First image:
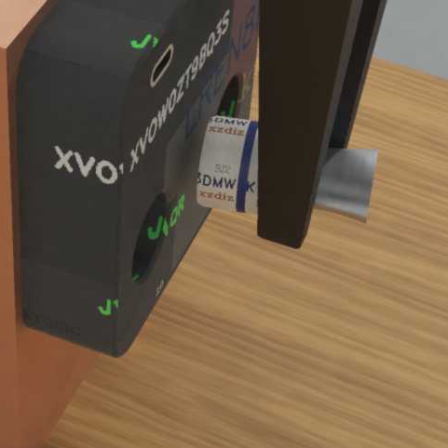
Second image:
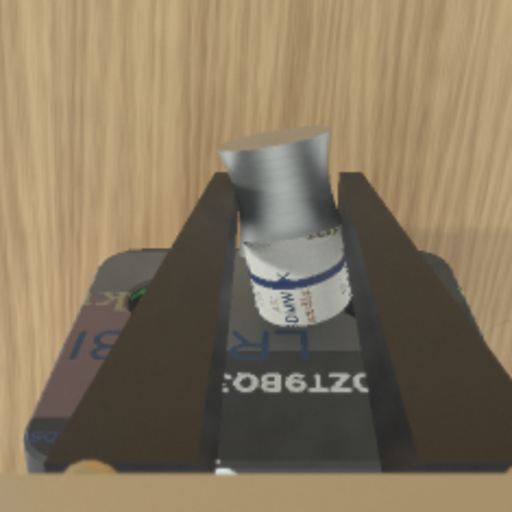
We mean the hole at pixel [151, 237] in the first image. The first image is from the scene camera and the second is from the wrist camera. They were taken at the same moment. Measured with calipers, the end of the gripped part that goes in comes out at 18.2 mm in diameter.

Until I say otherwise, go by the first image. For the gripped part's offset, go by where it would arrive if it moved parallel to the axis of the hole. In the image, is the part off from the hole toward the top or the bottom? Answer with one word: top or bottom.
top

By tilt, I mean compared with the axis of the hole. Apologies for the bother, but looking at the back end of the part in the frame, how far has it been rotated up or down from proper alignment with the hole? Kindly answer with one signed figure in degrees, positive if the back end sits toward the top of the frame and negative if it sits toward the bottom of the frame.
+8°

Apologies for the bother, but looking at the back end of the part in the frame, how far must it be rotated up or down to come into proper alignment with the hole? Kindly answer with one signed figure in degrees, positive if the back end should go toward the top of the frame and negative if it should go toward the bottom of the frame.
-8°

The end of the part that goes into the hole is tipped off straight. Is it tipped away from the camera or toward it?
toward

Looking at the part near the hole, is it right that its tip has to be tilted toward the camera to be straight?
No

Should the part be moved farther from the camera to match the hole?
No

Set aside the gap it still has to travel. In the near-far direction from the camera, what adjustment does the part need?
Move it nearer the camera.
